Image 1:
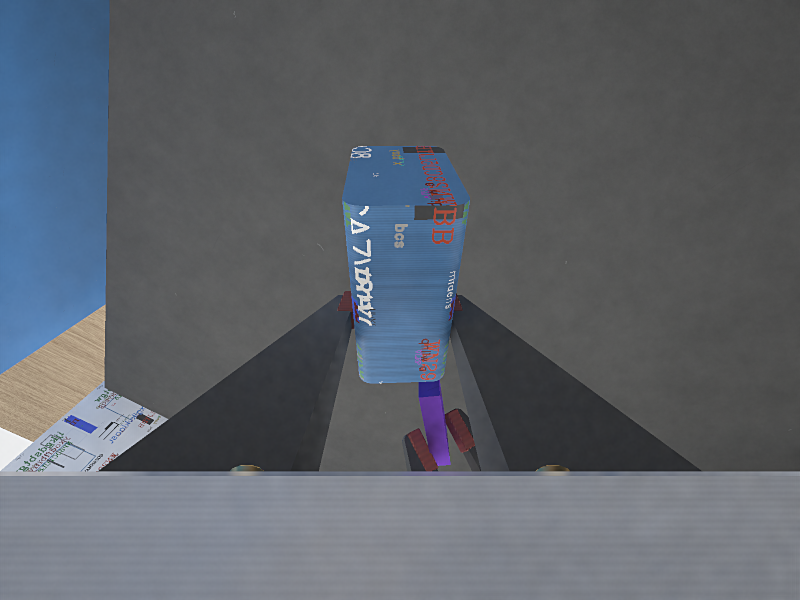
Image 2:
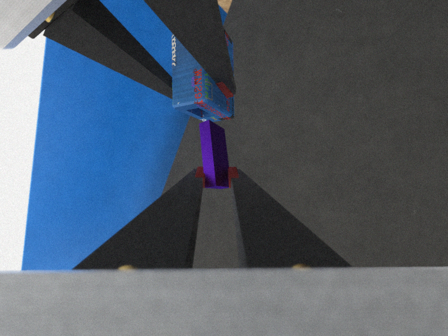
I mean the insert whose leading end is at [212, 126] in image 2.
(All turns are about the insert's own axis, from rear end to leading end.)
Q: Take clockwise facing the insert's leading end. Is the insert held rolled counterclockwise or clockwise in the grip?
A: clockwise
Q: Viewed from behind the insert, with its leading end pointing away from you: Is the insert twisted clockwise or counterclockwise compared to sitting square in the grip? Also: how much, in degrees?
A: counterclockwise, 32°
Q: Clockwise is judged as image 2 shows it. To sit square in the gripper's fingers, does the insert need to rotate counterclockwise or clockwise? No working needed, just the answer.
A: clockwise
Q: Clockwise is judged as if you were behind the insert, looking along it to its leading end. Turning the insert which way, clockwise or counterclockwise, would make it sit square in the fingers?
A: clockwise
